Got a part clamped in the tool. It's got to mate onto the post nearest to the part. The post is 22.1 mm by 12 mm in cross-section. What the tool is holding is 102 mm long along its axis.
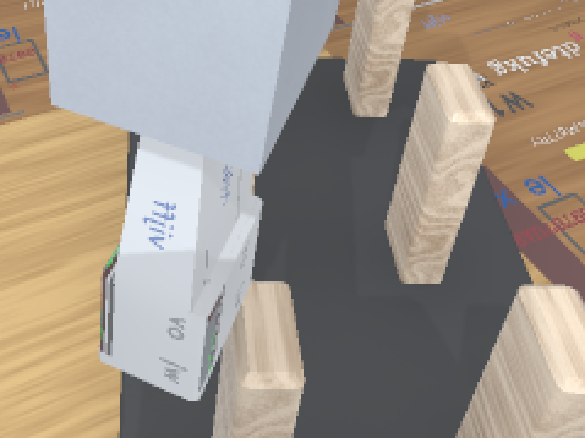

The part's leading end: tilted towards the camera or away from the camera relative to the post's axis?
towards
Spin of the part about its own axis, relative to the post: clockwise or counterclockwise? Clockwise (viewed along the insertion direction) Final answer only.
clockwise
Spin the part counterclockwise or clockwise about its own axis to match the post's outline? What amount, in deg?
25° counterclockwise
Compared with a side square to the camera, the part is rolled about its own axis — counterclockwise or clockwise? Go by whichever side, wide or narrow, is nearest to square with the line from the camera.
clockwise
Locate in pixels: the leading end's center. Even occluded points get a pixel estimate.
x=178, y=318
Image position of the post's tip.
x=266, y=325
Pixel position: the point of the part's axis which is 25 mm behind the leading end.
x=188, y=219
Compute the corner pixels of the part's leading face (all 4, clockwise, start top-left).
x=162, y=246, x=252, y=280, x=197, y=405, x=96, y=360
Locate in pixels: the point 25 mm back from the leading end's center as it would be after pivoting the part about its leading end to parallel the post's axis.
x=184, y=229
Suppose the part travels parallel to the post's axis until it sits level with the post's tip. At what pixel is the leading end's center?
x=178, y=323
